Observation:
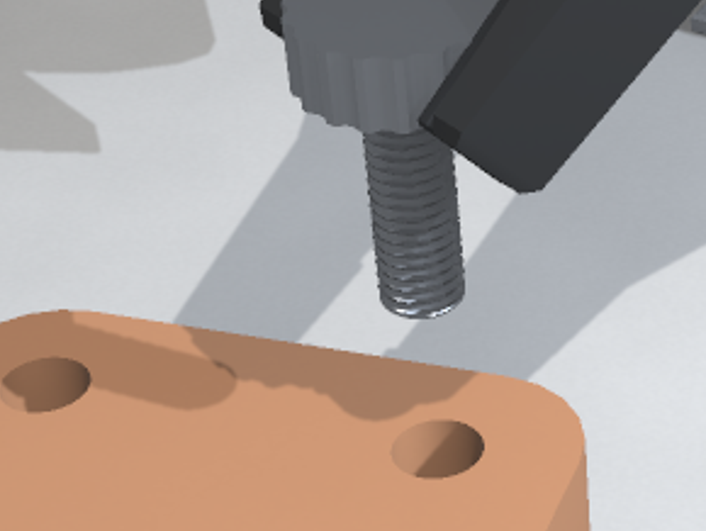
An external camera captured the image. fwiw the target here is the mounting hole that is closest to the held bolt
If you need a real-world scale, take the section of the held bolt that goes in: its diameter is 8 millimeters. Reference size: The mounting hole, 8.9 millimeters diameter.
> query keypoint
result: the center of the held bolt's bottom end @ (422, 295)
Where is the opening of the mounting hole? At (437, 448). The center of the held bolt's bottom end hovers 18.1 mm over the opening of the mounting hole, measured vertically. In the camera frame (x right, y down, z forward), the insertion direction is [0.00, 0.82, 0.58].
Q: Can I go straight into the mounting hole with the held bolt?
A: Yes. It's lined up and straight, so guide it straight in.

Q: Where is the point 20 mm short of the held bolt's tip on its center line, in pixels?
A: (404, 110)

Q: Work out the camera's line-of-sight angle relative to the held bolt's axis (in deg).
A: 54

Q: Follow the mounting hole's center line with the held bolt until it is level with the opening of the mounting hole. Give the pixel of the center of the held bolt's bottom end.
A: (437, 449)

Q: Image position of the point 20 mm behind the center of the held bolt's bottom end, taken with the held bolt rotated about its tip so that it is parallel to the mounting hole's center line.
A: (405, 110)

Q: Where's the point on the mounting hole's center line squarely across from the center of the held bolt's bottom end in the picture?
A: (423, 295)
